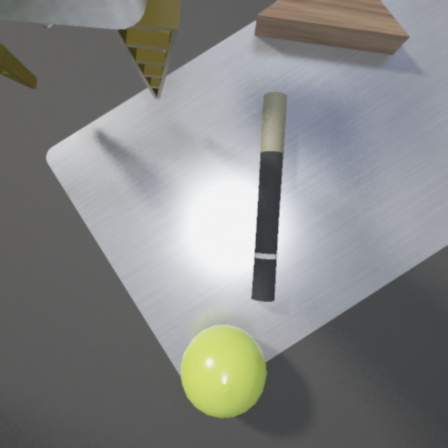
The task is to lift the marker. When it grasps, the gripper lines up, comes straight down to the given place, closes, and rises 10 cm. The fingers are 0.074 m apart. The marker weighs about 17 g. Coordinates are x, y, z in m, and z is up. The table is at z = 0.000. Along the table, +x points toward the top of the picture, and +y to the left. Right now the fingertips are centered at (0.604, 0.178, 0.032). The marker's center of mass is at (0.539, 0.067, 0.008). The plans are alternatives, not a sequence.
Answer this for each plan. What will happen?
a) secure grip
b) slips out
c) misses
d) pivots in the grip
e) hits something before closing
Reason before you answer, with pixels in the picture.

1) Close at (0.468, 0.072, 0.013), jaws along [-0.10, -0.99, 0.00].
Open fingertips: (207, 296) and (318, 307)
Their height above the table: 0.013 m
Way in: clear.
The fingers overlap it by 0.003 m from their tips.
They meet a corner or a slope.
That's too steep for friction to hold.
Answer: b

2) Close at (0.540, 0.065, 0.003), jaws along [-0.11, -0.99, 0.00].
Open fingertips: (219, 190) and (324, 202)
Their height above the table: 0.003 m
Way in: clear.
The fingers overlap it by 0.013 m from their tips.
Width at the pads: 0.015 m
Once gripped, the pads press on it head-on.
Weight: about 17 g
Center of mass: (269, 196), 0.001 m horizontally from the middle of where it's gripped
The pads can hold that.
Answer: a

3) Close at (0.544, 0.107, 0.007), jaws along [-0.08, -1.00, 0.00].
Open fingertips: (157, 185) and (264, 194)
Their height above the table: 0.007 m
Way in: a finger hits the marker at (271, 188).
Answer: e
